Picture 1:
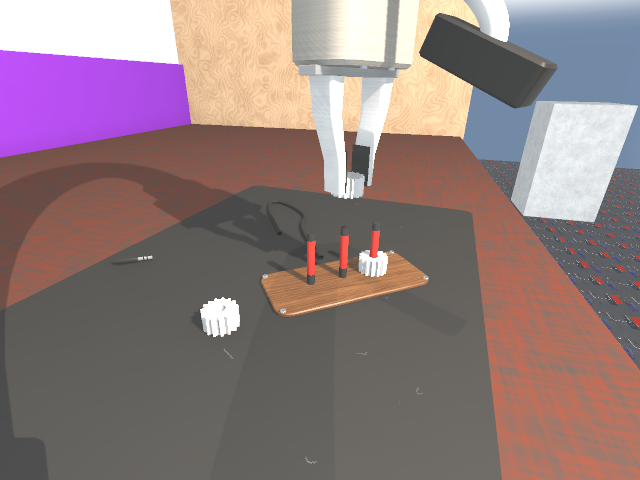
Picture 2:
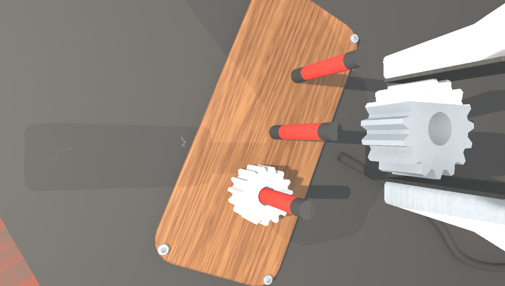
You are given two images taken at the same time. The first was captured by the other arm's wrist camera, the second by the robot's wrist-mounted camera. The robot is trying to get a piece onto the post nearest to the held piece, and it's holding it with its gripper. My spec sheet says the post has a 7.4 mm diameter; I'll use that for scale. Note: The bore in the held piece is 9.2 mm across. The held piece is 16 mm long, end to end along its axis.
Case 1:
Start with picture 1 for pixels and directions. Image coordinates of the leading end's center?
(347, 193)

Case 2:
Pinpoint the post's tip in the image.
(345, 227)

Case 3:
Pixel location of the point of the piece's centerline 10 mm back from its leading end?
(347, 182)

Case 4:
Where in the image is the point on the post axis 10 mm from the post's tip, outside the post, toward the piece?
(345, 217)

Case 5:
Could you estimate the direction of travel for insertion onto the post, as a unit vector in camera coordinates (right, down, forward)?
[-0.01, 0.91, 0.42]

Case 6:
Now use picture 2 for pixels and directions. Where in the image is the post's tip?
(335, 131)

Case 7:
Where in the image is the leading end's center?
(395, 129)

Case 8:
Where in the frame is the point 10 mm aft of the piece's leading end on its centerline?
(421, 129)

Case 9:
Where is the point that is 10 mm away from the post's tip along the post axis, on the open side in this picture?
(351, 131)

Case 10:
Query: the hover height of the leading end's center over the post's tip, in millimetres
31.7

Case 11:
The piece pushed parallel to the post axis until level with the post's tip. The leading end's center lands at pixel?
(334, 130)

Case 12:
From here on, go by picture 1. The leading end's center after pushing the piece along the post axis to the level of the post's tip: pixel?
(345, 227)
